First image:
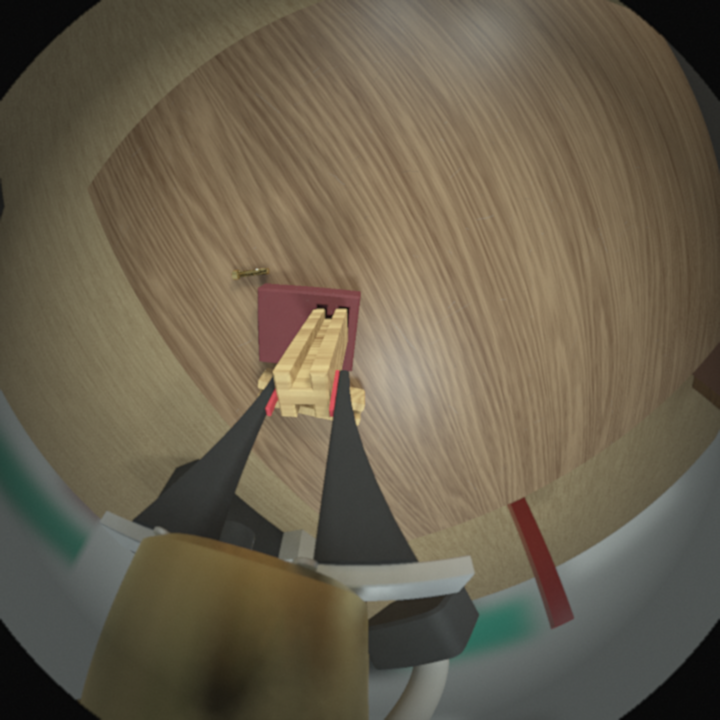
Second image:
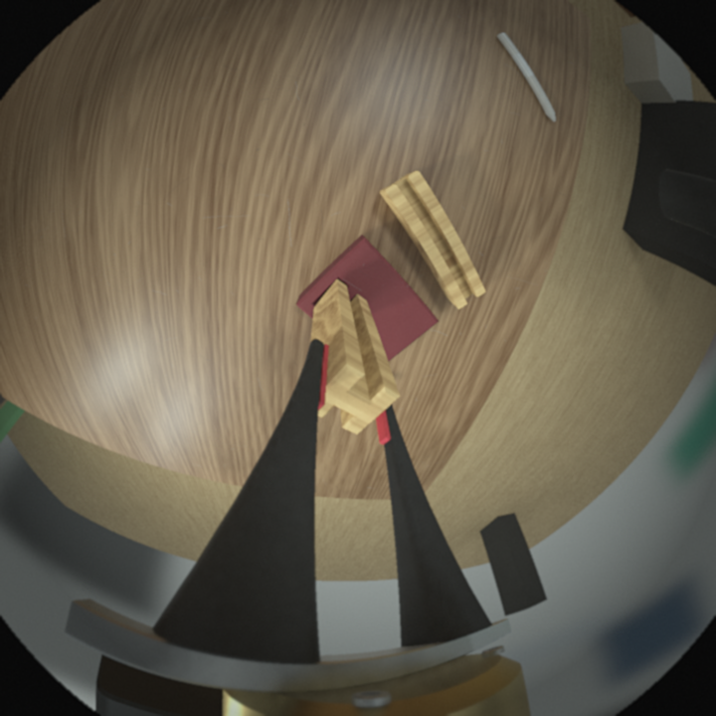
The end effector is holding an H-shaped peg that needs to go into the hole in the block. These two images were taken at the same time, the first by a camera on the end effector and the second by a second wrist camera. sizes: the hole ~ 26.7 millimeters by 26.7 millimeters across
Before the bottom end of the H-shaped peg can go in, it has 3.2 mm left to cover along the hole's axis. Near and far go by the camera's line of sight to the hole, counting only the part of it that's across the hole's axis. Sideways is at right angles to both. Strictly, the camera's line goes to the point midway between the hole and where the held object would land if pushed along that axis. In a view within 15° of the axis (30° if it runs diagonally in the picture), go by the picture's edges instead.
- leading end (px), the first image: (331, 324)
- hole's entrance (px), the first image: (331, 321)
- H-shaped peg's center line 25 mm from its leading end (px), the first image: (326, 335)
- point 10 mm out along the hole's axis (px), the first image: (330, 325)
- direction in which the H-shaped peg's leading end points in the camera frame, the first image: [0.04, -0.45, 0.89]
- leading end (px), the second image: (340, 303)
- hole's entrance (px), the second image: (338, 303)
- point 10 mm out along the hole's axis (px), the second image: (338, 308)
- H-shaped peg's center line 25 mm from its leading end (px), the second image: (341, 318)
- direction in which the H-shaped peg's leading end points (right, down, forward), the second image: [-0.10, -0.54, 0.84]
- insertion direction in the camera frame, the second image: [-0.07, -0.54, 0.84]
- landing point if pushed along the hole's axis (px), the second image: (340, 302)
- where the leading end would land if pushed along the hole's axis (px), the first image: (331, 323)
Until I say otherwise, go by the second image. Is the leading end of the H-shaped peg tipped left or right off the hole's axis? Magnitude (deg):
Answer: 2.0° left
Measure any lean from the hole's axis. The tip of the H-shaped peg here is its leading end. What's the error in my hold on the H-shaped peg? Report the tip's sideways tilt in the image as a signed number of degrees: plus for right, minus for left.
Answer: -2.0°
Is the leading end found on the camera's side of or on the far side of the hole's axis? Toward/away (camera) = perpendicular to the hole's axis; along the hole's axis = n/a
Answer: camera's side
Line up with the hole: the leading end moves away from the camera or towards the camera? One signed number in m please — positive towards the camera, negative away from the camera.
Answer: -0.0012
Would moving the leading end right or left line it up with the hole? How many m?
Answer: 0.0010 m left
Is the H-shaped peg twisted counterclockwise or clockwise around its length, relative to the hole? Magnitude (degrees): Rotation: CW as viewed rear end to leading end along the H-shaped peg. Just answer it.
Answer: 7.3° counterclockwise
